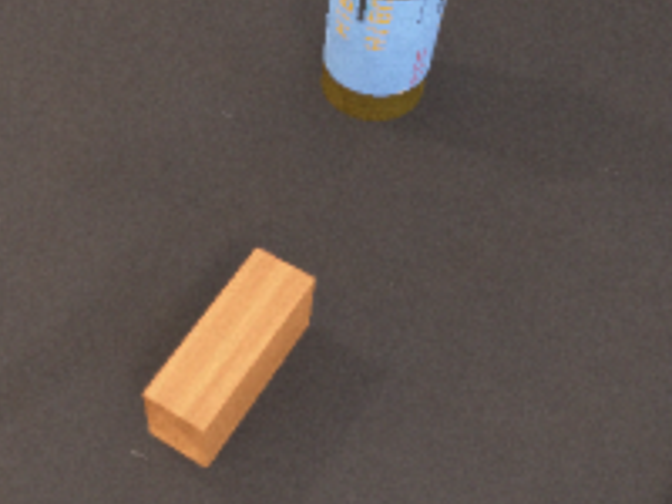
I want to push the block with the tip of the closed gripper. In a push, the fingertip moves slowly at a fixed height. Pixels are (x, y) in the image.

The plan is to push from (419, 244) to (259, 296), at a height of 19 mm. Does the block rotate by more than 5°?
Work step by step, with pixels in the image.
In the image, it goes mostly left.
The center of mass is at (232, 356). Projected to the push's height, it's at (232, 351).
The push's line passes above the center of mass.
Pushing left, above the center of mass, turns it counterclockwise.
Answer: Yes
